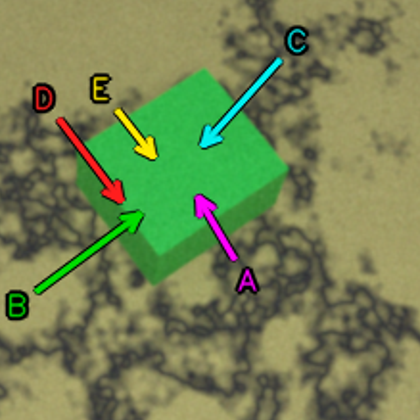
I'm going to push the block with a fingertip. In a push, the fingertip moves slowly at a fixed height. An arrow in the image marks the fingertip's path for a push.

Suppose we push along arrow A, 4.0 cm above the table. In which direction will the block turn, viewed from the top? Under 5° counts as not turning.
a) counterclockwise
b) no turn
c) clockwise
b

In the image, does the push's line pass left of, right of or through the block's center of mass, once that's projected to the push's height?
Through it

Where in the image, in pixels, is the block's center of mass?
(178, 176)

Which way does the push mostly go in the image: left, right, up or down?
up

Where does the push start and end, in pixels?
From (233, 258) to (198, 198)
